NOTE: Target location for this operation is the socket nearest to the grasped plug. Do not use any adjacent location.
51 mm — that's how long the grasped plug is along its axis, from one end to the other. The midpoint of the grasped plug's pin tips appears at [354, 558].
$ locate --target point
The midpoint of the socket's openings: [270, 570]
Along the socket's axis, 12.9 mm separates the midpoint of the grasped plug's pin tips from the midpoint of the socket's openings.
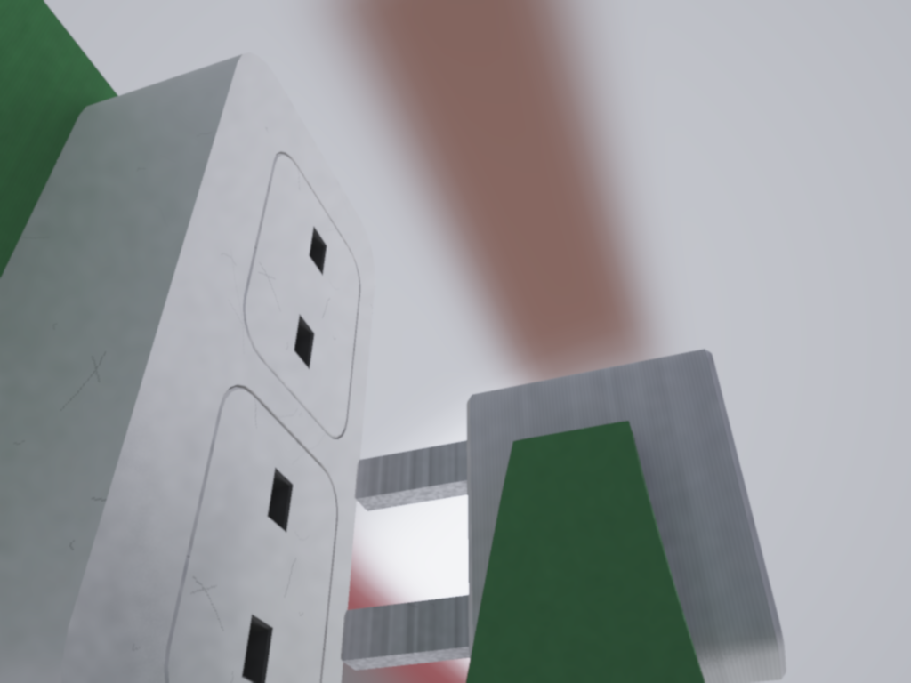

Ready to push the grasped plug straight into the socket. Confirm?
Yes. It's lined up and straight, so guide it straight in.
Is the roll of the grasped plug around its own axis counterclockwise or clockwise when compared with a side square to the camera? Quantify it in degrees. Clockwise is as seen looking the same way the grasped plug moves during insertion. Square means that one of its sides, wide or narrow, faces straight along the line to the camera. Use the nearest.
Clockwise, 25.6 deg
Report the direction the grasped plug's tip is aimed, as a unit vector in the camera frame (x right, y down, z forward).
[-0.95, 0.20, 0.26]
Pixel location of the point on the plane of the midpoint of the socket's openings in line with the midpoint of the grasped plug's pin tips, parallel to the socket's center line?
[270, 570]
